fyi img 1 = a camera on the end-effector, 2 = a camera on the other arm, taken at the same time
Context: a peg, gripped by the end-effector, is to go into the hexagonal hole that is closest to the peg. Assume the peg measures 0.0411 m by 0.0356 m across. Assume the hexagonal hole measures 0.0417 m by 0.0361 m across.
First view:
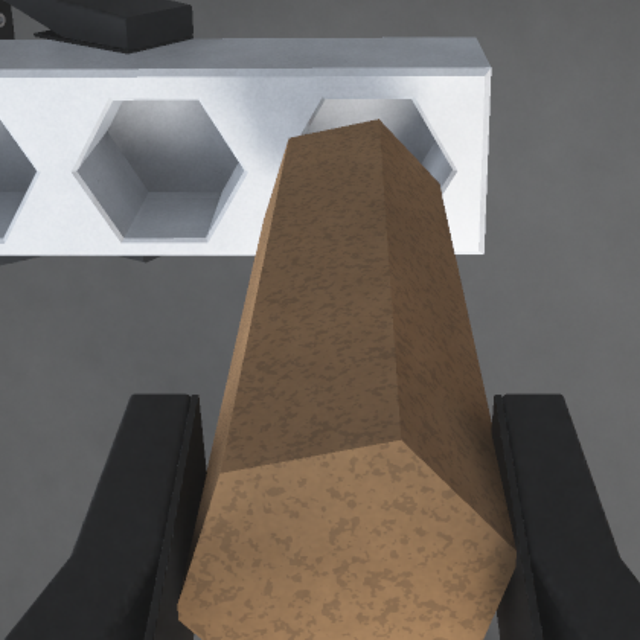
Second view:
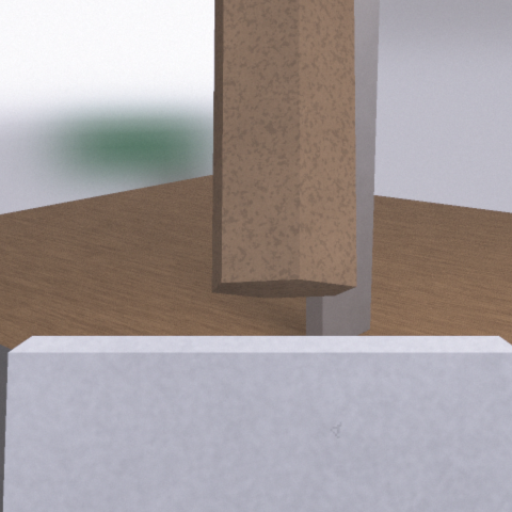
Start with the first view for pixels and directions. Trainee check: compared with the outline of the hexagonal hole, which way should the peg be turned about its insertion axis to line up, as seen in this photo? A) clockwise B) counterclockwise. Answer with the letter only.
A
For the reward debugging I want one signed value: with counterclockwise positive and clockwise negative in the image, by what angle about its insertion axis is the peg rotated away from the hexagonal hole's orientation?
12.2°
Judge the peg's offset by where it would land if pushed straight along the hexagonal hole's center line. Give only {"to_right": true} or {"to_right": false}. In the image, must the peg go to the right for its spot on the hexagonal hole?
{"to_right": true}
